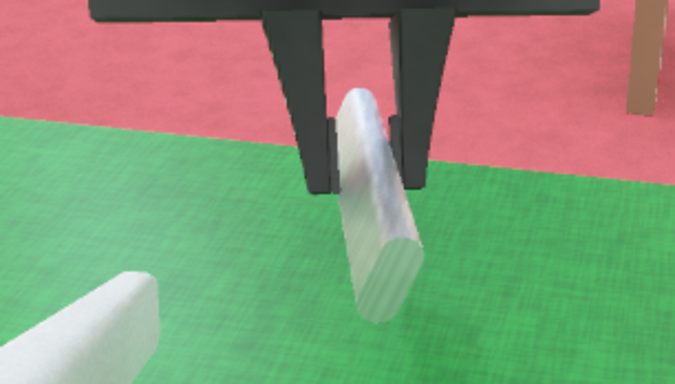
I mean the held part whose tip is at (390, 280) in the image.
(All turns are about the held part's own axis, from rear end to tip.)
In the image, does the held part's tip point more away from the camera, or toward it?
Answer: toward
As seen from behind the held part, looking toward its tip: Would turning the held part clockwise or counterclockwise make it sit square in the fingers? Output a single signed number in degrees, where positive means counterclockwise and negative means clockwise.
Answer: -25.2
